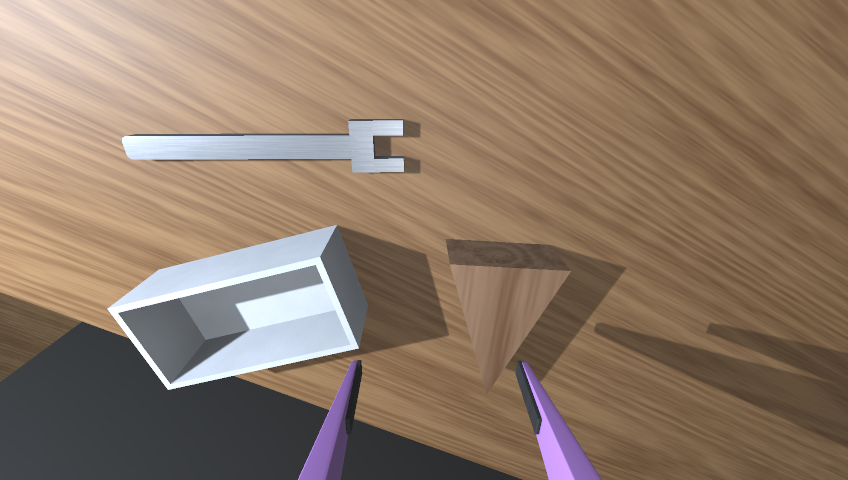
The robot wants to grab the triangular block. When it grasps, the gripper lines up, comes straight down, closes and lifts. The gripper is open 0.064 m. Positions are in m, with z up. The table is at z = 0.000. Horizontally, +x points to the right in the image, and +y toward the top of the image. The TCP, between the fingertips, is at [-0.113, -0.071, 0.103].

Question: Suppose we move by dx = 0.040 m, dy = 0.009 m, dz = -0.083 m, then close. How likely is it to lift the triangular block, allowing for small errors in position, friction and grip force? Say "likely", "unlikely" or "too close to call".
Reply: too close to call
